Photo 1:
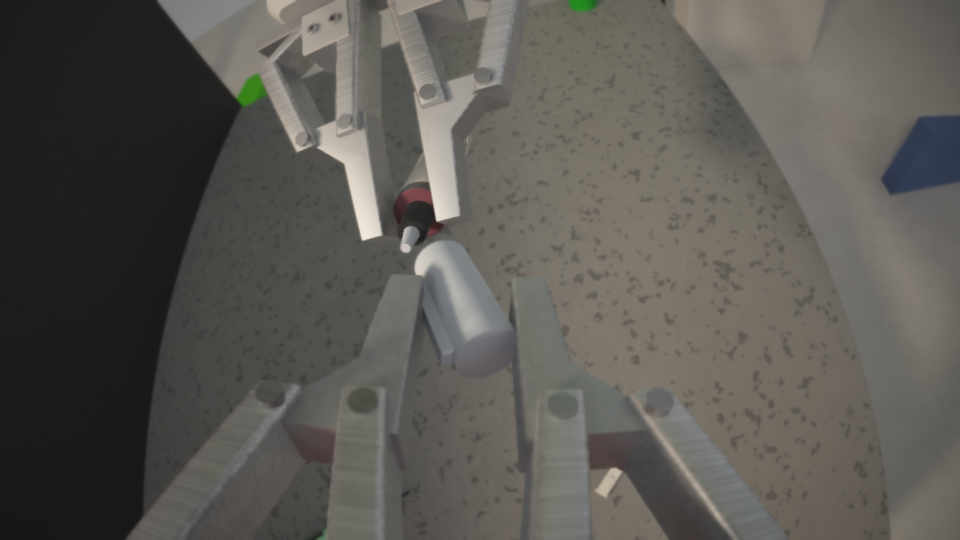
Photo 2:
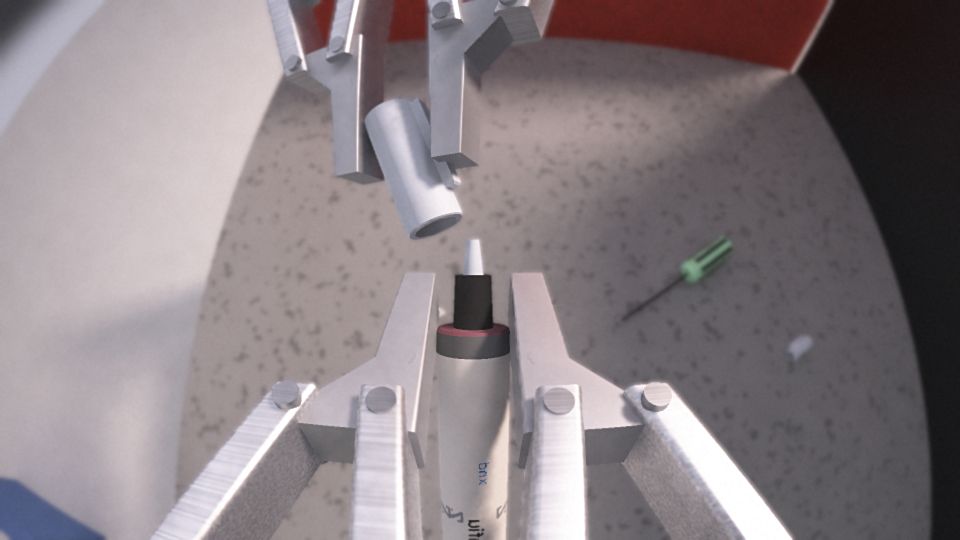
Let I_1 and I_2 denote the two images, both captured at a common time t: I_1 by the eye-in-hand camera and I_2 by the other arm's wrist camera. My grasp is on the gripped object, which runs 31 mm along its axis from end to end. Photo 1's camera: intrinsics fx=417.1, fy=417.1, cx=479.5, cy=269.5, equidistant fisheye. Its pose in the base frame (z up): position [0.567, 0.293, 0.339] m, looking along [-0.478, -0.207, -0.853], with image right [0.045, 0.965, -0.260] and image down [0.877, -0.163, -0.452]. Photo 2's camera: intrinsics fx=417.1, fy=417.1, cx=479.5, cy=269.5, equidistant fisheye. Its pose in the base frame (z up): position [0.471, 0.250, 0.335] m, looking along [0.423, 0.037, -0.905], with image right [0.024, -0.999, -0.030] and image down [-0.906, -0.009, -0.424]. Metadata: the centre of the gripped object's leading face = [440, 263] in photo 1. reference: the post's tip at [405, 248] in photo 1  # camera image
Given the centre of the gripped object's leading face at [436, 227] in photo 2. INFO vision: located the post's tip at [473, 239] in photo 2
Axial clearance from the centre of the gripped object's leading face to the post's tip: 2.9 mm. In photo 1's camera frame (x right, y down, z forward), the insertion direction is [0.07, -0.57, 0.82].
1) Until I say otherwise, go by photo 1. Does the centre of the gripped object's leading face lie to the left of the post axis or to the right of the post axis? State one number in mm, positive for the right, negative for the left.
9

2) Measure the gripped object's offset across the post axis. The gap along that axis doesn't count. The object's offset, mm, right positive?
9 mm

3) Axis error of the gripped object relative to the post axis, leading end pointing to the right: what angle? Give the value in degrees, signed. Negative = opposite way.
-24

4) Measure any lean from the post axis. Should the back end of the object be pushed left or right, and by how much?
Left, 24°
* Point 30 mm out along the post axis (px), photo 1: [372, 332]
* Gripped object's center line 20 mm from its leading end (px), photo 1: [469, 317]
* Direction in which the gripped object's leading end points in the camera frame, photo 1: [-0.36, -0.57, 0.74]
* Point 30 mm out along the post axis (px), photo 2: [473, 101]
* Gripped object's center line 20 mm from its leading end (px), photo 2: [404, 151]
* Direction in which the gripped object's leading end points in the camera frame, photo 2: [0.39, 0.91, -0.13]
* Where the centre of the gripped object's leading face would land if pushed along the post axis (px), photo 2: [436, 240]
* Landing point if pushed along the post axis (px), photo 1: [442, 256]

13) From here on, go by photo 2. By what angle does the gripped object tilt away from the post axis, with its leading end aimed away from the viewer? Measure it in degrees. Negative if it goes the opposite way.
-11

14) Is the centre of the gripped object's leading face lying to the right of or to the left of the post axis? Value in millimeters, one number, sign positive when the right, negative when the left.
-8

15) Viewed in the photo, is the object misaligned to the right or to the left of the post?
Left

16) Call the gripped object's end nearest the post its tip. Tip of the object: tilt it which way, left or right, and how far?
22° to the left

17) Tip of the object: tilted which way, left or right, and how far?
22° to the right
